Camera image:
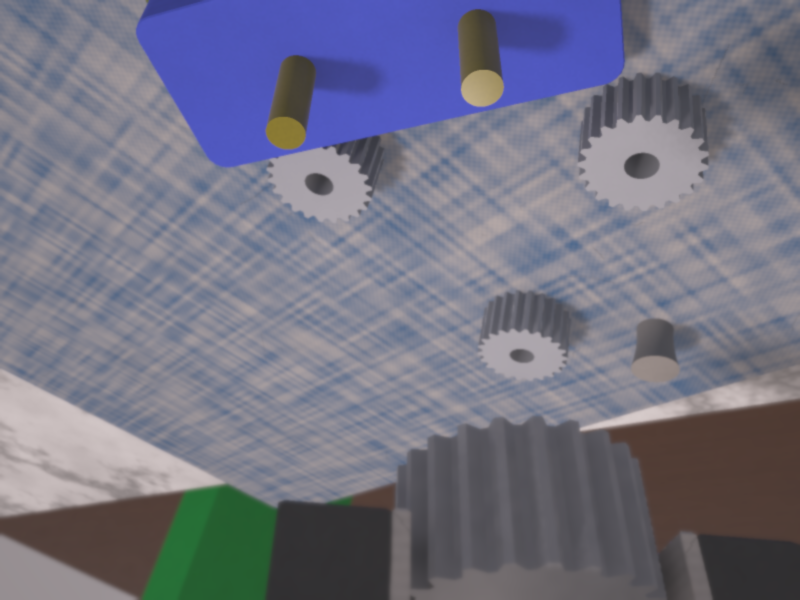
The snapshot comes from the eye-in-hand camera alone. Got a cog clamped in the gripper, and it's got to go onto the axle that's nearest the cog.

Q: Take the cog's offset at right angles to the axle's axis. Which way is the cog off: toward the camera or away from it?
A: Away from the camera, 5 mm.
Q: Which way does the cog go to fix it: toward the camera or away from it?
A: Toward the camera, 5 mm.
